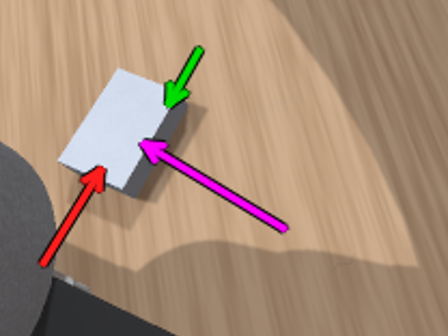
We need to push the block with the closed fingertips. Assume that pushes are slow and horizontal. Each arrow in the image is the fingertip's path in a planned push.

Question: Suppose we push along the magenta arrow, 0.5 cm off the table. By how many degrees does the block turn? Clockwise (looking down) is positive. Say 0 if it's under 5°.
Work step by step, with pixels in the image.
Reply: The push goes from [283, 228] to [144, 144].
In the image, it goes mostly left.
The center of mass is at [126, 131].
The push's line passes through the center of mass.
Pushing left, through the center of mass, slides it with almost no turn.
Answer: 0
